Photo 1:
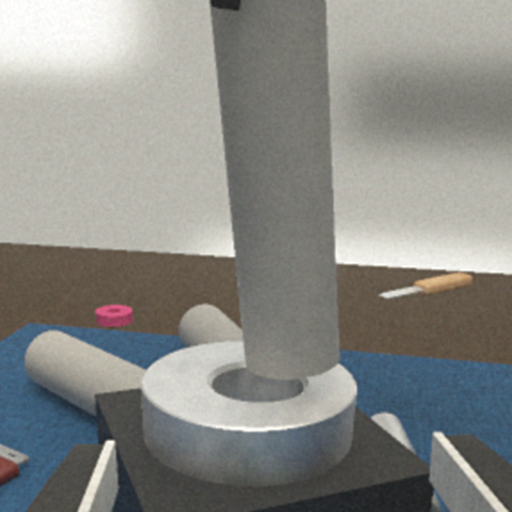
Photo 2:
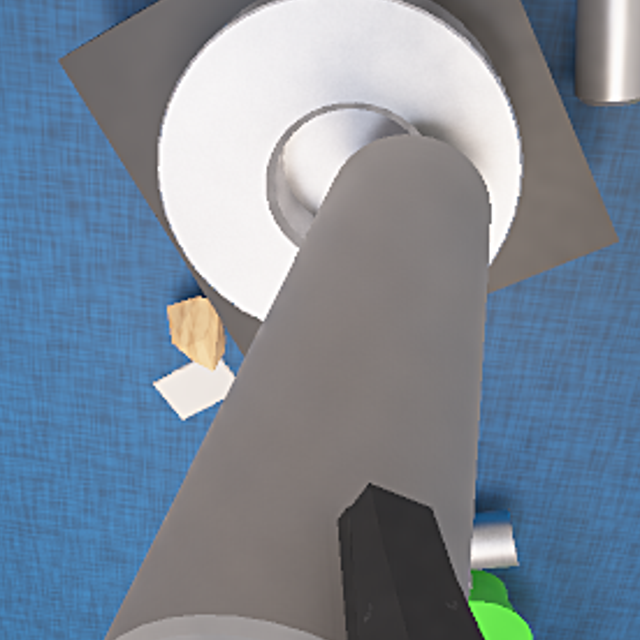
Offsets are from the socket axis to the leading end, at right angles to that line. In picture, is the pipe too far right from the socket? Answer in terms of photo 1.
Yes
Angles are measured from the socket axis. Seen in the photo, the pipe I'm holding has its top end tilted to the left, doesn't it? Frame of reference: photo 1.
Yes
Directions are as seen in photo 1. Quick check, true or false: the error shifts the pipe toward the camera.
True
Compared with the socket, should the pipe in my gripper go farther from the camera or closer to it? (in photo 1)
It should go farther from the camera.
